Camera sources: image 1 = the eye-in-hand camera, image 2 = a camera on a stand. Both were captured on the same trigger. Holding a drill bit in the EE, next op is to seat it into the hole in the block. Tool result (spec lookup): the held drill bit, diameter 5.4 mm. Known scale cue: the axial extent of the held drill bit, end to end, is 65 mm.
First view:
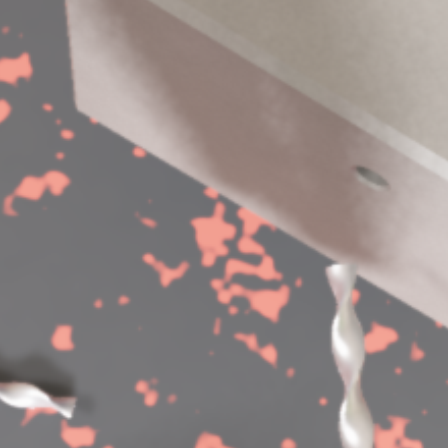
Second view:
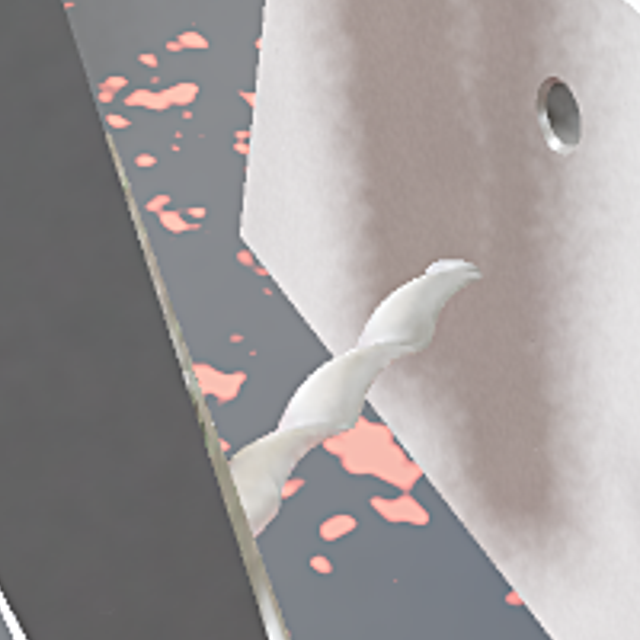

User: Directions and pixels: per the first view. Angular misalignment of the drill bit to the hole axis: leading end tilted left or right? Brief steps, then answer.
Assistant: Leading end at [341, 266]
20 mm back along its center line: [353, 390]
If it were straight, that would be at [281, 375]
The difference has a component of 70.3 px right
At about 6.41 px/mm, that's 70.3 / 6.41 = 11.0 mm
Its rear end leans asin(11.0 / 20) = 33° that way, so its leading end points left
=> Left
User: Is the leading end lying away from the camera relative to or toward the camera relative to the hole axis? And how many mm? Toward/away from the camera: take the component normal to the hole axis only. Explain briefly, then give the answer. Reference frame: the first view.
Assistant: The first view: leading end at [341, 266], hole at [370, 178]
The second view: leading end at [454, 272], hole at [558, 115]
Let g be the gap along the axis, d the offset away from the first view's camera, and s the offset to the right in the first view
s ≈ 2.7 mm
In the first view it looks 14.7 mm out along the axis: 0.94 g + 0.35 d = 14.7
In the second view it looks 11.3 mm across the axis (down is positive): 0.82 d + 0.57 s = 11.3
Solving: g = 11.2 mm, d = 11.9 mm
=> Away, 11.9 mm
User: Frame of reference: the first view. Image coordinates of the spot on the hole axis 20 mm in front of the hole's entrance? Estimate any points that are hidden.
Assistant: [308, 288]
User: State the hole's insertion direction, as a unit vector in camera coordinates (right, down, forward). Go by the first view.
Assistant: [0.46, -0.82, 0.33]
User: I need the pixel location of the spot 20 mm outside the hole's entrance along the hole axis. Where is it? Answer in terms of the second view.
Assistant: [362, 160]
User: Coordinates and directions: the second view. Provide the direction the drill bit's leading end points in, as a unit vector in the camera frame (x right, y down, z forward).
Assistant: [0.47, -0.31, 0.82]
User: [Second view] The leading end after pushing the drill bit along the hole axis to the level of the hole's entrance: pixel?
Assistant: [561, 245]
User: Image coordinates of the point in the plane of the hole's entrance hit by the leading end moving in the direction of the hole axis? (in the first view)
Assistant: [373, 209]
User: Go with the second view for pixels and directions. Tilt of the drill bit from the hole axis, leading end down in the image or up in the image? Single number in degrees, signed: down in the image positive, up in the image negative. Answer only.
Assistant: -18
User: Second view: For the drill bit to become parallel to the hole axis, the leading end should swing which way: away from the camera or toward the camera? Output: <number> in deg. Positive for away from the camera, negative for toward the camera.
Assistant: -28
